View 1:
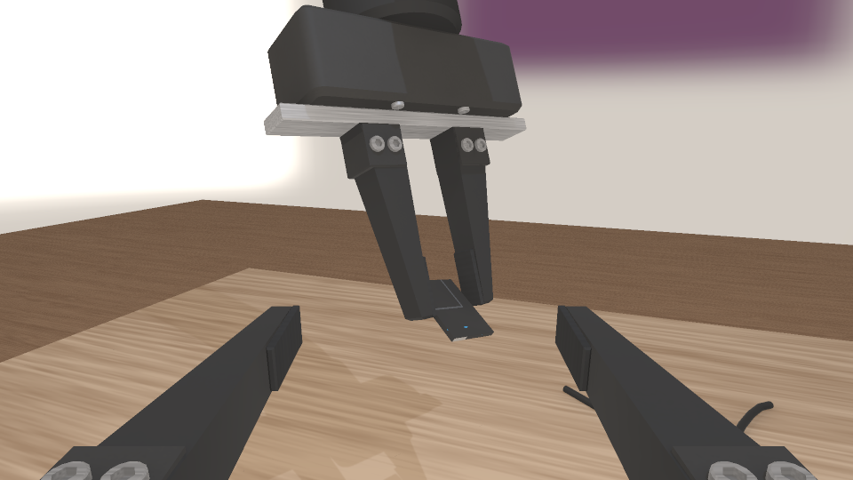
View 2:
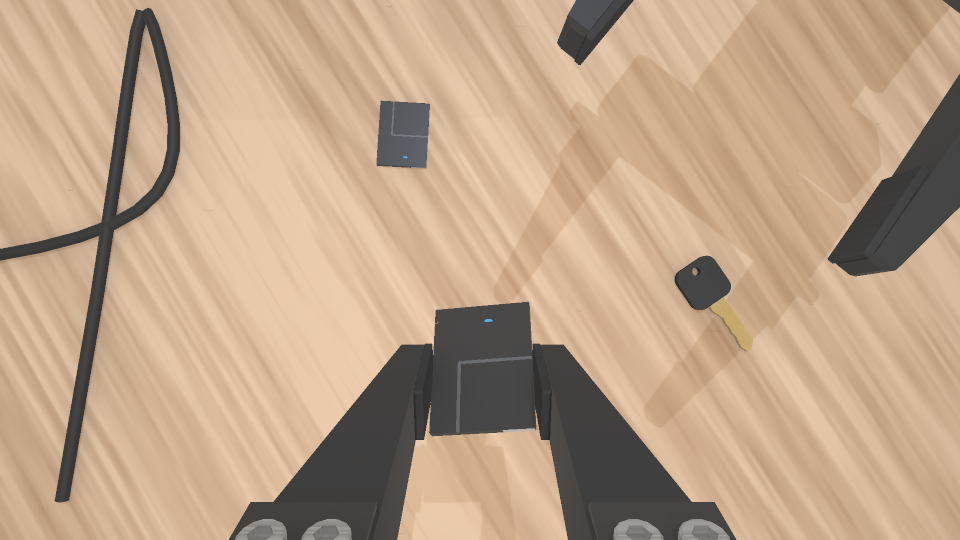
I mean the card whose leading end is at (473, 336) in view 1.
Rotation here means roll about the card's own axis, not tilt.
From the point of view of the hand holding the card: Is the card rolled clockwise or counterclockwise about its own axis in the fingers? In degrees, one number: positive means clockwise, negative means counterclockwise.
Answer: -10
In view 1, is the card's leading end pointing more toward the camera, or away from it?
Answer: toward
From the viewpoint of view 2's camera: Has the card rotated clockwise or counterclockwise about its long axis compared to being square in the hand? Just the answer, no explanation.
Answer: counterclockwise
